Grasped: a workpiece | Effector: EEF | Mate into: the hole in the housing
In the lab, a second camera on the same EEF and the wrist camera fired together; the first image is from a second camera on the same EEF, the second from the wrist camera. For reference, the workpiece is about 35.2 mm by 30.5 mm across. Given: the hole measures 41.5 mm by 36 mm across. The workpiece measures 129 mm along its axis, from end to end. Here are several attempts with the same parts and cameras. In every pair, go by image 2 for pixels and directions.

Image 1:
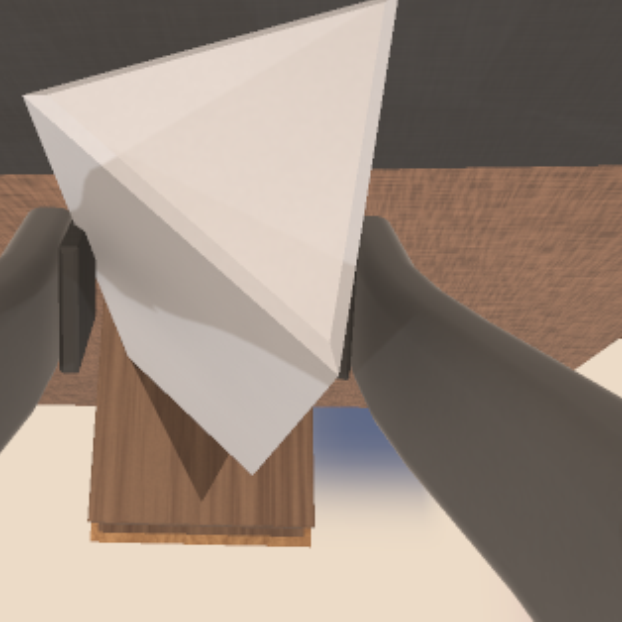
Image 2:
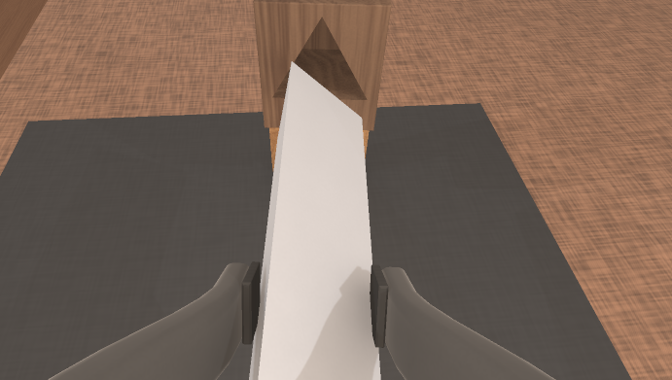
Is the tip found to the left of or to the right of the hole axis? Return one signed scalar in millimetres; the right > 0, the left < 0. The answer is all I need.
-3.5

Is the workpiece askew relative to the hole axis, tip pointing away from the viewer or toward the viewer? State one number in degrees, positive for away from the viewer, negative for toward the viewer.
0

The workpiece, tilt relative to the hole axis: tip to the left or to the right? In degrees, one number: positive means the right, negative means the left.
0
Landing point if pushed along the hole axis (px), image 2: [312, 73]
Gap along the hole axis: 22.7 mm

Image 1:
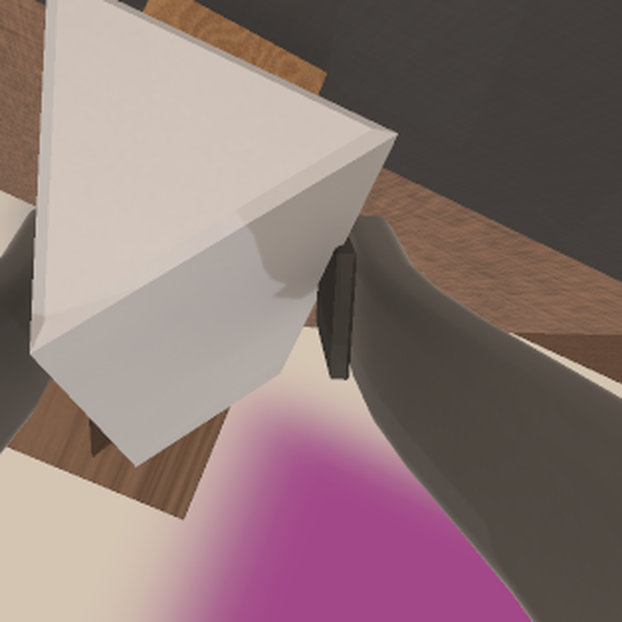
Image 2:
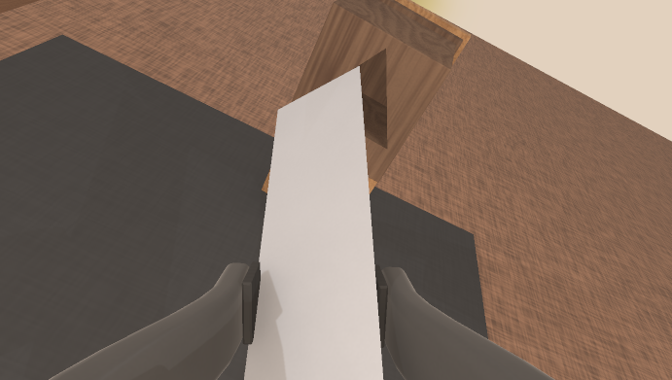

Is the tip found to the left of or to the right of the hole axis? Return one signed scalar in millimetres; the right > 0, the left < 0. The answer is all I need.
-6.8

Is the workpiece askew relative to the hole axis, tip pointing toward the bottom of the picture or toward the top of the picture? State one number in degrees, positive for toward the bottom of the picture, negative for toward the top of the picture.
-15

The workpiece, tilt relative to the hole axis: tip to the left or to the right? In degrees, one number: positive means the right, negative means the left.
-15
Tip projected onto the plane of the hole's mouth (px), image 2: [341, 92]
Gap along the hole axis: 17.0 mm

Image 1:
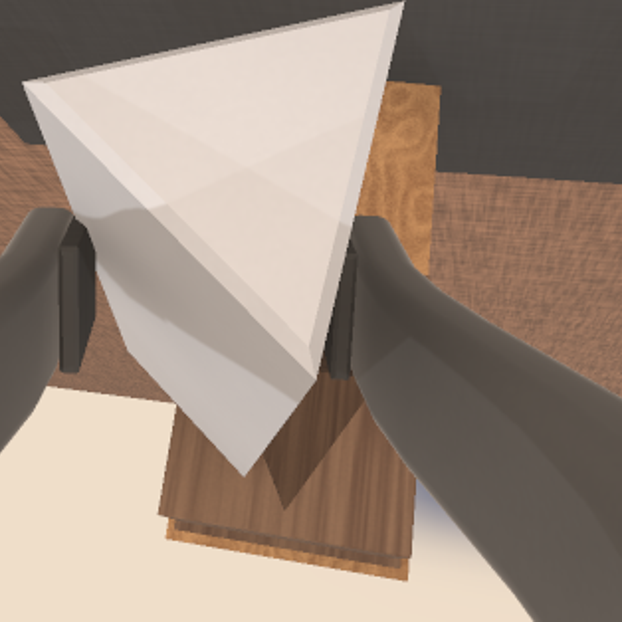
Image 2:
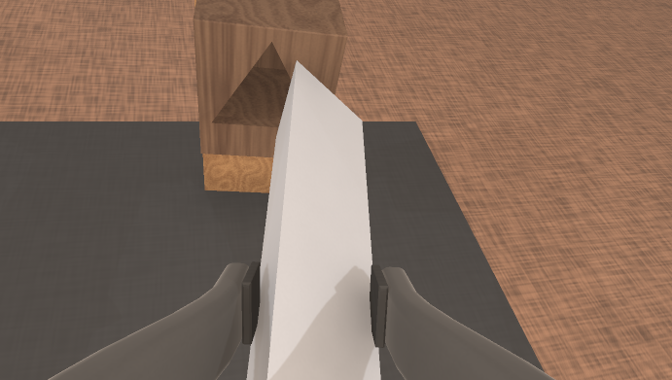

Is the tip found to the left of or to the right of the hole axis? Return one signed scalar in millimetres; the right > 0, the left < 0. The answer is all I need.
16.8

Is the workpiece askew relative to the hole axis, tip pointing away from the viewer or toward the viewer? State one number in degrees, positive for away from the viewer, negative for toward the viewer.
1

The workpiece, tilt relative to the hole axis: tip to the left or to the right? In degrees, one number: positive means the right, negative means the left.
6
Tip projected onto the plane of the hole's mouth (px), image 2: [311, 104]
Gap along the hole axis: 1.3 mm

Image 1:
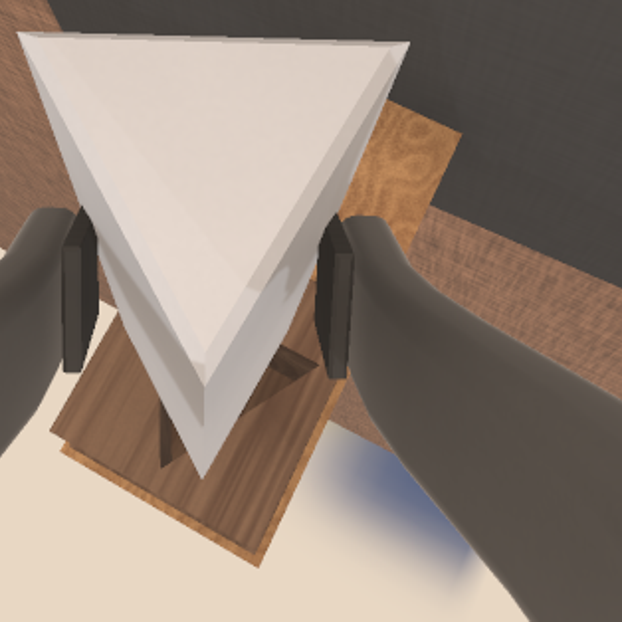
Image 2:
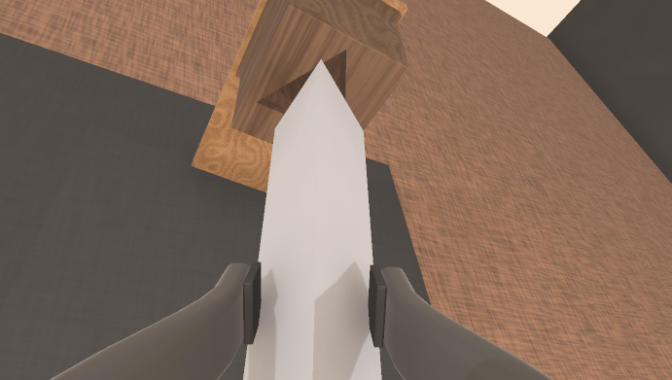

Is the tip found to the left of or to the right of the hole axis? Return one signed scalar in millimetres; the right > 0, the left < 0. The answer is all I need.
1.6

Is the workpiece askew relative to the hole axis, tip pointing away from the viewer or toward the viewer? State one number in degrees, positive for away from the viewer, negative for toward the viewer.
-2

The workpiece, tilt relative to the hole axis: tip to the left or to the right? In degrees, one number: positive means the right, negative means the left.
2
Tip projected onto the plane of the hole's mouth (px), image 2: [319, 92]
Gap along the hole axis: 9.4 mm
